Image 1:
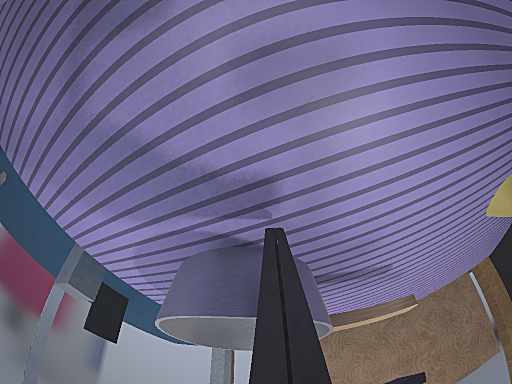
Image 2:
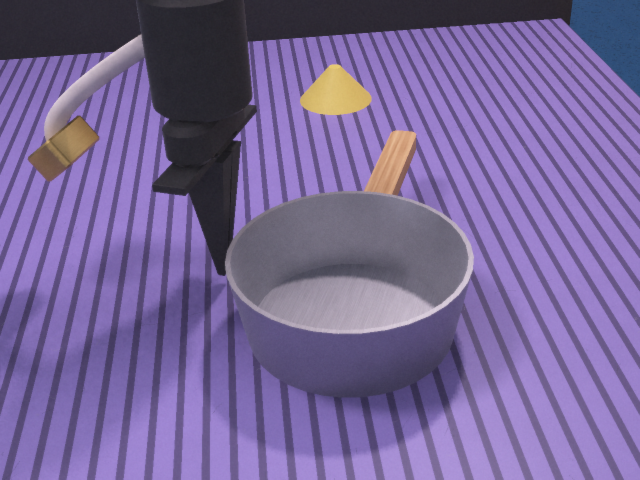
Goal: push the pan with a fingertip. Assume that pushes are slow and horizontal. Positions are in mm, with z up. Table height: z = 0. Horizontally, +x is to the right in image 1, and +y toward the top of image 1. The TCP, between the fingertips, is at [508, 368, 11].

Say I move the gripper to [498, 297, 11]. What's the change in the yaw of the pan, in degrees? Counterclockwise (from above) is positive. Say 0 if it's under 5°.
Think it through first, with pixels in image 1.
The push goes from [273, 230] to [257, 280].
In image 1, it goes mostly down.
The center of mass is at [250, 304]. Projected to the push's height, it's at [250, 294].
The push's line passes through the center of mass.
Pushing down, through the center of mass, slides it with almost no turn.
Answer: 0
